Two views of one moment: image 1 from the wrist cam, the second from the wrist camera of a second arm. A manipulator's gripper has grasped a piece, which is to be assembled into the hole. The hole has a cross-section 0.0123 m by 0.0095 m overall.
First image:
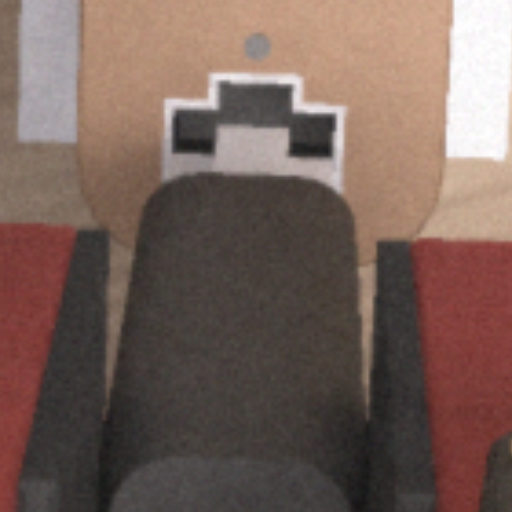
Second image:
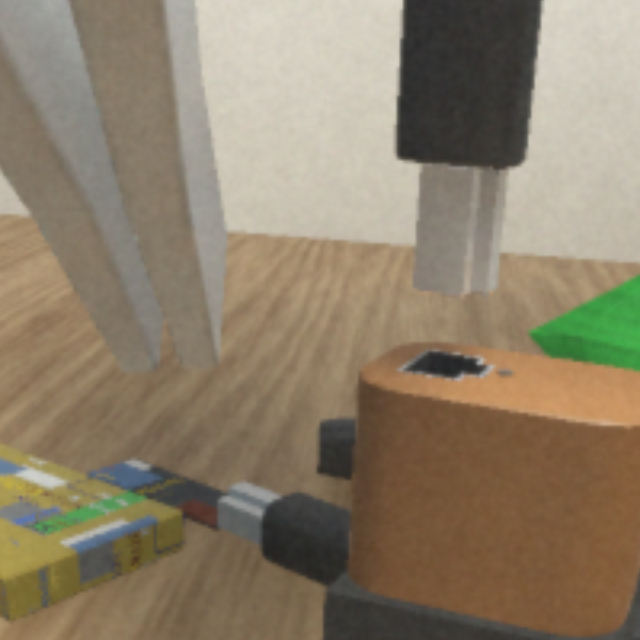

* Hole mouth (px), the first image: [252, 156]
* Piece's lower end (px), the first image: [250, 198]
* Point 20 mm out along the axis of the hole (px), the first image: [247, 247]
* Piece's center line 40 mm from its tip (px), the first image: [236, 433]
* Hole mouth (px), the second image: [442, 364]
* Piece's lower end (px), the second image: [450, 287]
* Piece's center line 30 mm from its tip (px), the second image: [472, 23]
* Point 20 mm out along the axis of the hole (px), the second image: [457, 205]
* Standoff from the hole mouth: 10.0 mm
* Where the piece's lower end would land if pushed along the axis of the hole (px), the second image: [443, 364]
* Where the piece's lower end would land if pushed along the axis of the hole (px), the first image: [253, 155]
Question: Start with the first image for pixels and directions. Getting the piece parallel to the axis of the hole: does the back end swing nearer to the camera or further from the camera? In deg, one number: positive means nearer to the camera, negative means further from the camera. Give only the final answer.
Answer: 1
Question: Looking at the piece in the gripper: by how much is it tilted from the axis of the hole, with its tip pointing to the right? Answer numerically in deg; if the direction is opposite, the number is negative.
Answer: 0
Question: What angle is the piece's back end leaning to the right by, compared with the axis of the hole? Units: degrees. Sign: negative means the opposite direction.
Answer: 0
